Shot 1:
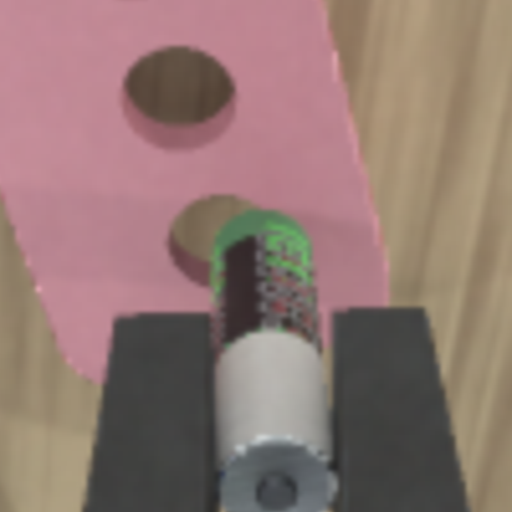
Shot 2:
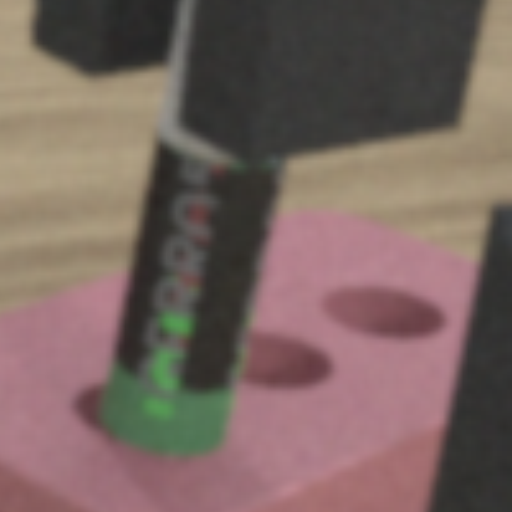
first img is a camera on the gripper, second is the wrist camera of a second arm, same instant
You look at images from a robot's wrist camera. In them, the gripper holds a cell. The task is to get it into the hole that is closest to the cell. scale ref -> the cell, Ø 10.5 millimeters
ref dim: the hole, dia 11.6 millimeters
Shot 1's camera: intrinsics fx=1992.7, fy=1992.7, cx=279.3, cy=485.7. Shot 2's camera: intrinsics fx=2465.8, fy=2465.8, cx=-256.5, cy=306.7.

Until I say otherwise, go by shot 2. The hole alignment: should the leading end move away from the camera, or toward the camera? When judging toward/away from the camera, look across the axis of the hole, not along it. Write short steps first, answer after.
Shot 2: leading end at [161, 429], hole at [141, 411]
Shot 1: leading end at [261, 252], hole at [222, 243]
Let g be the gap along the axis, d the offset away from shot 2's camera, and s the offset to the right in shot 2
s ≈ 1.9 mm
In shot 2 it looks -1.2 mm out along the axis: 0.89 g + 0.45 d = -1.2
In shot 1 it looks 4.1 mm across the axis (right is positive): -0.79 d + 0.61 s = 4.1
Solving: g = 0.5 mm, d = -3.7 mm
Final answer: away

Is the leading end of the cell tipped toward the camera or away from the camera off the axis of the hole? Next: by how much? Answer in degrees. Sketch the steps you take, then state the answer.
If it were straight, the cell would be seen about 63° from end-on
It's seen about 65° from end-on
Its tail end leans 65 - 63 = 2° away from the camera, so its leading end points toward the camera
Final answer: toward, 2 degrees

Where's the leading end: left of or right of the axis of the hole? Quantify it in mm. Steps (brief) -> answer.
Leading end at [161, 429], hole at [141, 411]
Gap along the axis ≈ 0.5 mm
Pushed straight in, it lands at [161, 435]
Its miss has a component of 22.9 px right
Scale that way ≈ 12.14 px/mm
Offset = 22.9 / 12.14 = 1.9 mm
Final answer: right, 1.9 mm

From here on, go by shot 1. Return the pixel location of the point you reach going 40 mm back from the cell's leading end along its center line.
[275, 463]

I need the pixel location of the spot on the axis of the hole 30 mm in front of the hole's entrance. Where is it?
[220, 411]

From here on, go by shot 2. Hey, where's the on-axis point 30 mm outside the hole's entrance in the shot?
[185, 75]

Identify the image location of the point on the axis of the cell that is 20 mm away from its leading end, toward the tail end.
[209, 207]

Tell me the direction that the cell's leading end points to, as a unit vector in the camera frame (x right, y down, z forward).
[-0.12, 0.90, 0.41]

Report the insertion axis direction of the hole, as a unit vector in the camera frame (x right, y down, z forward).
[-0.05, 0.90, 0.43]

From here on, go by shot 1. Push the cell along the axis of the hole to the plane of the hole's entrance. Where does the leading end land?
[261, 250]

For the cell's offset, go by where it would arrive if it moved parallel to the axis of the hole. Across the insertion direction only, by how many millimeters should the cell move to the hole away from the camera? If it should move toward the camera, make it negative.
-0.9 mm

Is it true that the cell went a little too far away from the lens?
Yes
